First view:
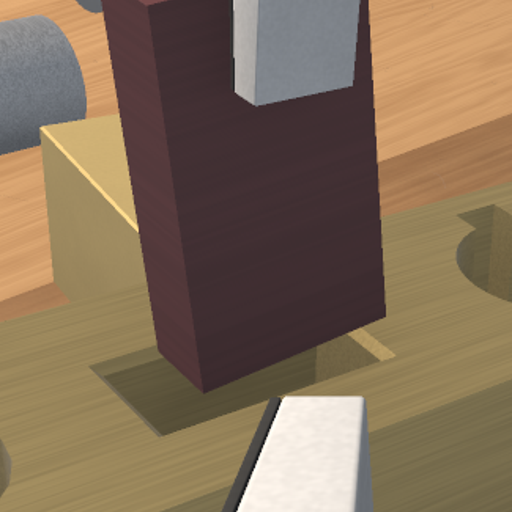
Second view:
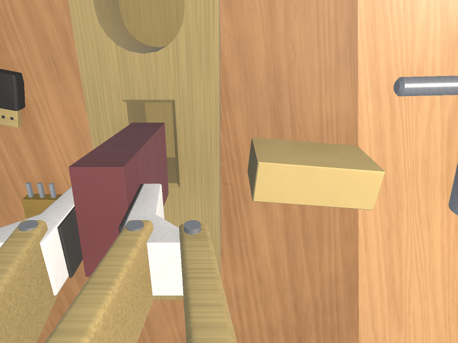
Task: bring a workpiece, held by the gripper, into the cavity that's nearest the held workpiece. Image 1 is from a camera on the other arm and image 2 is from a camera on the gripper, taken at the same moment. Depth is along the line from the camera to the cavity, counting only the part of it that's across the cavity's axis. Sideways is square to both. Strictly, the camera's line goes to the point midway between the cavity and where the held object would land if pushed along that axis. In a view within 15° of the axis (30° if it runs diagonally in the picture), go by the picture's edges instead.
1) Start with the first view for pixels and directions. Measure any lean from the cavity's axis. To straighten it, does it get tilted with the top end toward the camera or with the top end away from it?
Top away

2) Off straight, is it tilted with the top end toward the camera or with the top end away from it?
Top toward

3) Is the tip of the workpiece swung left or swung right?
It's swung right.

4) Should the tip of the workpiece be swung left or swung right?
It should be swung left.

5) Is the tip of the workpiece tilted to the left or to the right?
The tip is tilted to the right.

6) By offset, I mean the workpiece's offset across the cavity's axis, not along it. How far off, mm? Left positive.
-5.1 mm

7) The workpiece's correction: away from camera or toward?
Toward the camera.

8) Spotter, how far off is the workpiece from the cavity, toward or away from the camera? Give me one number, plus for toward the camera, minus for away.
-2.7 mm

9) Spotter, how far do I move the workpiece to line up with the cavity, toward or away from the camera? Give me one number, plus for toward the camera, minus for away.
+2.7 mm
